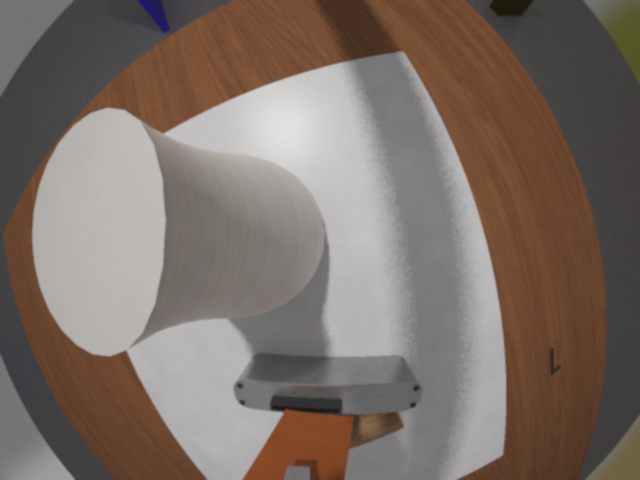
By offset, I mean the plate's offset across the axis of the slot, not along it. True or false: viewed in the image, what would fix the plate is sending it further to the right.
False
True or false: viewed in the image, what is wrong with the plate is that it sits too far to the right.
True
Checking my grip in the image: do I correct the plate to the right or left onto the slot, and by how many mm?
Left, 8.2 mm
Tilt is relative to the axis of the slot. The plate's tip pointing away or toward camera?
away
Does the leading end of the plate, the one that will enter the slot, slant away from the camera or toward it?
away
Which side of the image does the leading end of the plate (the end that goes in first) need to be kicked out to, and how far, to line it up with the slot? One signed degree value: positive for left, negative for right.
9°
